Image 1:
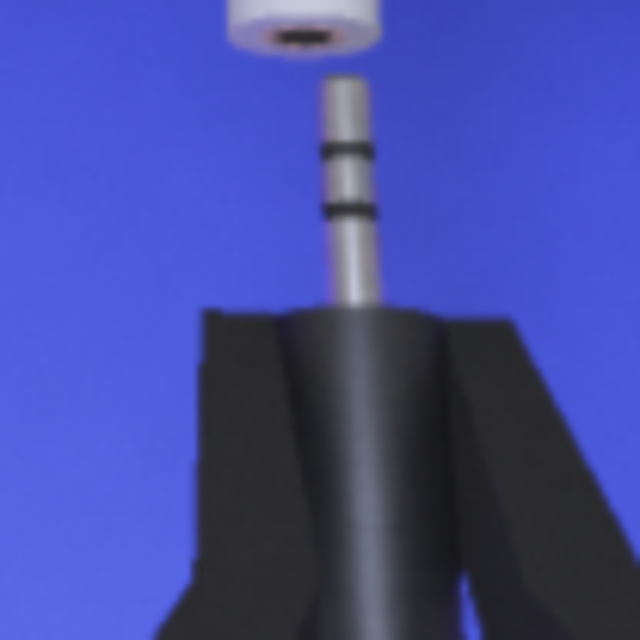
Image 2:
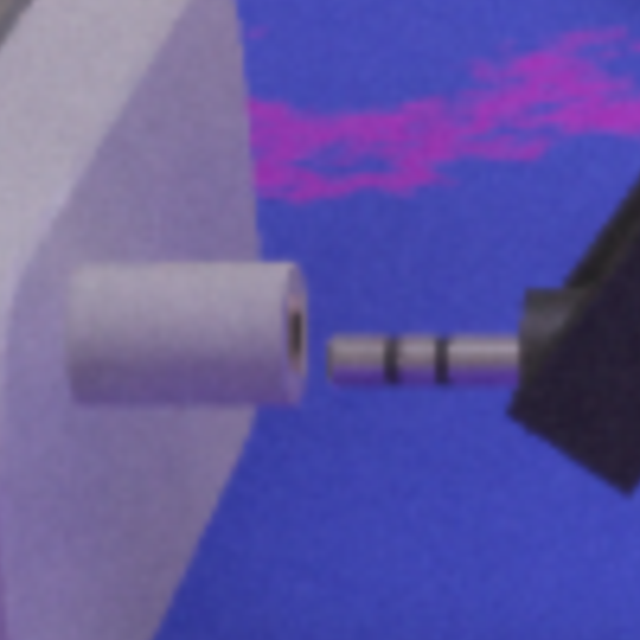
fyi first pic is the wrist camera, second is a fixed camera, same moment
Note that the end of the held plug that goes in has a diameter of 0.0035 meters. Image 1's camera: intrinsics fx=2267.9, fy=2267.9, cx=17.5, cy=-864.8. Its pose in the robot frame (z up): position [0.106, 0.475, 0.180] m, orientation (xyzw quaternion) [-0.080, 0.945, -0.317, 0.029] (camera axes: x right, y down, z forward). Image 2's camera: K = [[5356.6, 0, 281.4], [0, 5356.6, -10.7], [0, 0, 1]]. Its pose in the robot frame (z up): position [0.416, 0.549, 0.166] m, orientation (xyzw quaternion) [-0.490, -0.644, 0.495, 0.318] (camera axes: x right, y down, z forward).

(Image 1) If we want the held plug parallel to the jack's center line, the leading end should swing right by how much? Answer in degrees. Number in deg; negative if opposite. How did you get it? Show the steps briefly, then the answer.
Leading end at (342, 77)
20 mm back along its center line: (363, 433)
If it were straight, that would be at (362, 433)
The difference has a component of 0.2 px right
At about 17.13 px/mm, that's 0.2 / 17.13 = 0.0 mm
Its tail end leans asin(0.0 / 20) = 0° that way
So: 0
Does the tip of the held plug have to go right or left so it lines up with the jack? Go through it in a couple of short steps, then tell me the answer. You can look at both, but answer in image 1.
Leading end at (342, 77), jack at (303, 36)
Gap along the axis ≈ 1.6 mm
Pushed straight in, it lands at (340, 51)
Its miss has a component of 36.4 px right
Scale that way ≈ 15.71 px/mm
Offset = 36.4 / 15.71 = 2.3 mm
So: Left
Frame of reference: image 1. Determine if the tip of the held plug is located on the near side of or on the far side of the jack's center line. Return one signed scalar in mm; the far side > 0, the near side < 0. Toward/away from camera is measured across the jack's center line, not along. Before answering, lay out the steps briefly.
Image 1: leading end at (342, 77), jack at (303, 36)
Image 2: leading end at (328, 361), jack at (295, 334)
Let g be the gap along the axis, d the offset away from image 1's camera, and s the offset to the right in image 1
s ≈ 2.3 mm
In image 1 it looks 2.5 mm out along the axis: 0.96 g + 0.27 d = 2.5
In image 2 it looks 1.9 mm across the axis (down is positive): 0.88 d - 0.48 s = 1.9
Solving: g = 1.6 mm, d = 3.4 mm
So: 3.4
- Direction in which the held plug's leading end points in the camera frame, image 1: [0.03, -0.80, 0.60]
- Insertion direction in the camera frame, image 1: [0.03, -0.80, 0.60]
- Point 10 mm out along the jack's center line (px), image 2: (439, 333)
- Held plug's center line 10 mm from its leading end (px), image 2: (471, 361)
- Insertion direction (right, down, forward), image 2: [-0.98, 0.02, 0.19]
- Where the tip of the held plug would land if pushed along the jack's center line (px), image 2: (305, 361)
